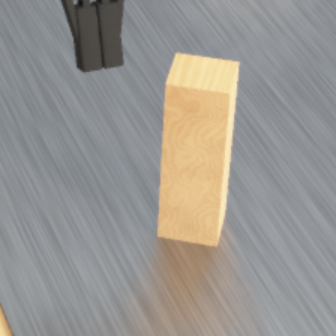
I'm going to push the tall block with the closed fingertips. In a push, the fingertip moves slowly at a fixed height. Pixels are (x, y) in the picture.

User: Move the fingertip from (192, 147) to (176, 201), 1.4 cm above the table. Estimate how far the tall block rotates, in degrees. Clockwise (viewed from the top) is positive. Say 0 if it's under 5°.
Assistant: -38
